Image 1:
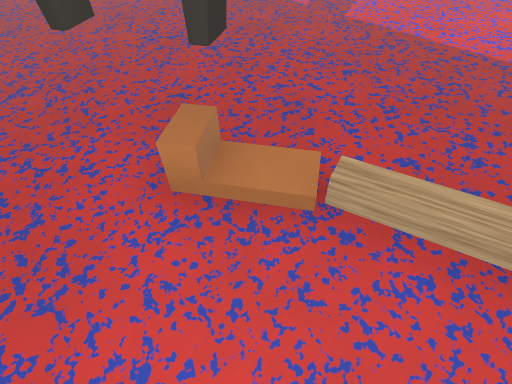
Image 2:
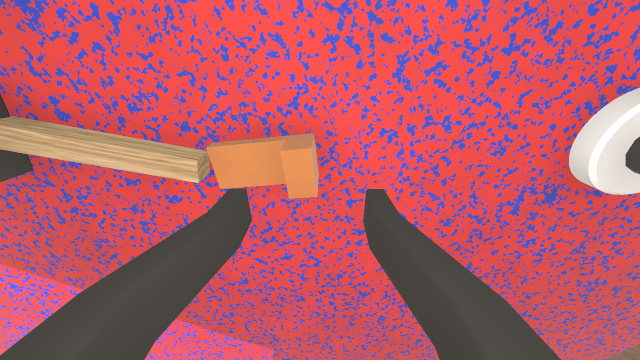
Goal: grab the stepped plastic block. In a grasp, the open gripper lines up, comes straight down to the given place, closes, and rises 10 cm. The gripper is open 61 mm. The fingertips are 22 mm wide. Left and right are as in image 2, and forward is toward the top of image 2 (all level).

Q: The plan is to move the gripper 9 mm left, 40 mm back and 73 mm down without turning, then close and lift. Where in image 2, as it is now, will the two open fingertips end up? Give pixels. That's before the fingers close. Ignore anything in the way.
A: (270, 197) and (337, 198)

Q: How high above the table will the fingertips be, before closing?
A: 22 mm

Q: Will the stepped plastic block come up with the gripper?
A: No.

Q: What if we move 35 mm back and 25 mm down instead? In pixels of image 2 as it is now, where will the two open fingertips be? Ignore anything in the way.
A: (267, 228) and (354, 229)

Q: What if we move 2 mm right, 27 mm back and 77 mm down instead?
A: (282, 182) and (350, 183)

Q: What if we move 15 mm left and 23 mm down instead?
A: (237, 184) and (335, 185)
